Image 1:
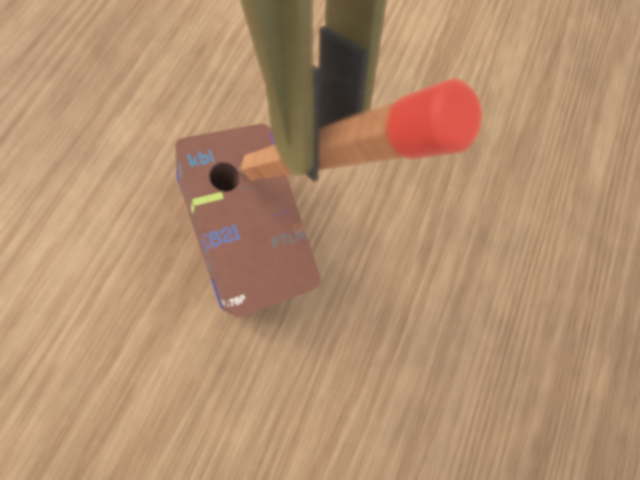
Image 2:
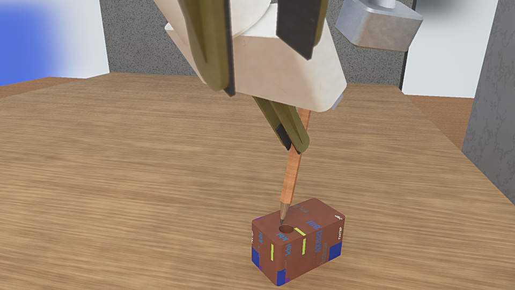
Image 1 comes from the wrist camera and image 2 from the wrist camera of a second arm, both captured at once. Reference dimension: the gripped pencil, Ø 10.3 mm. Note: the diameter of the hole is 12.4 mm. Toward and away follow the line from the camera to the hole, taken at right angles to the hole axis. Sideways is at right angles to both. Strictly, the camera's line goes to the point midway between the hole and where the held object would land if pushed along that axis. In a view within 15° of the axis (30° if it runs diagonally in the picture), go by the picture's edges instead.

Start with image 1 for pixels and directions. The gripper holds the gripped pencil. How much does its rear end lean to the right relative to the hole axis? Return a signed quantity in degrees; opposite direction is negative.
12
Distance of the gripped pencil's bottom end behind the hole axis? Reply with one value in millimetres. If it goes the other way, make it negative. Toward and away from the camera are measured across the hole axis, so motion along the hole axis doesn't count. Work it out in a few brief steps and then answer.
Image 1: bottom at (238, 170), hole at (225, 177)
Image 2: bottom at (281, 224), hole at (286, 228)
Let g be the gap along the axis, d the offset away from image 1's camera, and s the offset to the right in image 1
s ≈ 3.7 mm
In image 1 it looks 4.6 mm out along the axis: 0.31 g + 0.95 d - 0.04 s = 4.6
In image 2 it looks 3.1 mm out along the axis: 0.82 g + 0.01 d + 0.57 s = 3.1
Solving: g = 1.2 mm, d = 4.6 mm
Final answer: 4.6
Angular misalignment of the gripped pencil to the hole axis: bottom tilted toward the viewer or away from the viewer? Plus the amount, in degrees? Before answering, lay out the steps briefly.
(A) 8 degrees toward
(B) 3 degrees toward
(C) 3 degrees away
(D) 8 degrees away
Bottom at (238, 170)
50 mm back along its center line: (286, 158)
If it were straight, that would be at (264, 118)
The difference has a component of 23.1 px toward the viewer
At about 3.15 px/mm, that's 23.1 / 3.15 = 7.3 mm
Its rear end leans asin(7.3 / 50) = 8° that way, so its bottom points away from the viewer
Final answer: D
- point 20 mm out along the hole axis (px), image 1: (231, 161)
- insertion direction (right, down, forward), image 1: [-0.35, 0.11, 0.93]
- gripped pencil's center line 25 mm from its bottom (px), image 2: (286, 196)
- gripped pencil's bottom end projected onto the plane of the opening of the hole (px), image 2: (280, 225)
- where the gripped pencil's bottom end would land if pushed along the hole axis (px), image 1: (237, 171)
